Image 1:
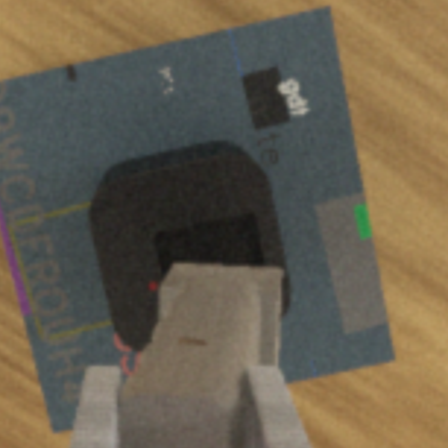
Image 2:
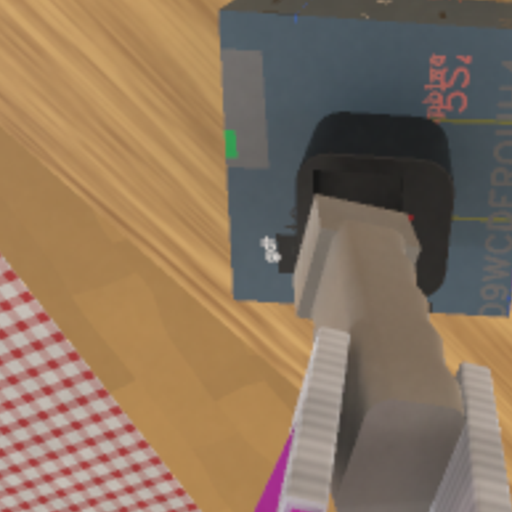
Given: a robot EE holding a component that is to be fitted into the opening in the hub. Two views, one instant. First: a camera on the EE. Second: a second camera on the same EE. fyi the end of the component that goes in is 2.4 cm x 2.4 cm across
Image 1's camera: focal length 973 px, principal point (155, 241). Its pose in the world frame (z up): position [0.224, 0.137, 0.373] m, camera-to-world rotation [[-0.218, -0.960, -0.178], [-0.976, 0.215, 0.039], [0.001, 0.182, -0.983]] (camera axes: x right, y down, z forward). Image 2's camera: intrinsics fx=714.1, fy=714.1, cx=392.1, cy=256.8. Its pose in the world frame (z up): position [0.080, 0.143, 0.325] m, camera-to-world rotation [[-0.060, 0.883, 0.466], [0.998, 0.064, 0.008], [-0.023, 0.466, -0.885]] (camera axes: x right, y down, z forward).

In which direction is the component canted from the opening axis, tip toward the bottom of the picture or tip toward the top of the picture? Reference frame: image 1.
Up

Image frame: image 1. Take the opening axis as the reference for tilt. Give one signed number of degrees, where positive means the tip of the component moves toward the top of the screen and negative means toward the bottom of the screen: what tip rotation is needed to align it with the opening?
-3

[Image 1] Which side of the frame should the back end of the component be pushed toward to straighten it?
Right

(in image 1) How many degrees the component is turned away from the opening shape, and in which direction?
13° clockwise

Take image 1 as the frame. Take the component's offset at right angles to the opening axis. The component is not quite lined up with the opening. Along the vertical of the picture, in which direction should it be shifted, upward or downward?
Upward

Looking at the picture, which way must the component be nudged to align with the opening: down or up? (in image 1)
Up

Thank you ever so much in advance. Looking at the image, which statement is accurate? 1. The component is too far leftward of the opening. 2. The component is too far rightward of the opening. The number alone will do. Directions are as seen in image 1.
2

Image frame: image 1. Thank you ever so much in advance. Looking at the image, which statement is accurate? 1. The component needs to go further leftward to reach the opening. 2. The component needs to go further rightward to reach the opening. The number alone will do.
1
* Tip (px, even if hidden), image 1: (227, 315)
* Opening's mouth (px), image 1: (214, 272)
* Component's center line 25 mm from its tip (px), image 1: (214, 352)
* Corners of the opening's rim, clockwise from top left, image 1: (152, 234), (254, 211), (274, 310), (175, 331)
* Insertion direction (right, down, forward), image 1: [0.00, -0.18, 0.98]
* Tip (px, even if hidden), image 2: (348, 243)
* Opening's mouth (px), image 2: (357, 214)
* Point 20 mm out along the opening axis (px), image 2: (352, 244)
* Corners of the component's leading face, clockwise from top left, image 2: (316, 194), (402, 213), (378, 288), (295, 273)
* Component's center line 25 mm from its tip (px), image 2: (359, 292)
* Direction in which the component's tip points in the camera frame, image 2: [-0.15, -0.46, 0.87]
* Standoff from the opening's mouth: 28.0 mm
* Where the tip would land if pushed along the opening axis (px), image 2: (356, 201)
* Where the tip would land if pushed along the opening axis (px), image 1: (219, 287)

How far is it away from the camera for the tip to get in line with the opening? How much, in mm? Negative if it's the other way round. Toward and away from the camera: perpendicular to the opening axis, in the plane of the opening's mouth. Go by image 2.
4.1

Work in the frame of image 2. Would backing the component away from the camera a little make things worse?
No
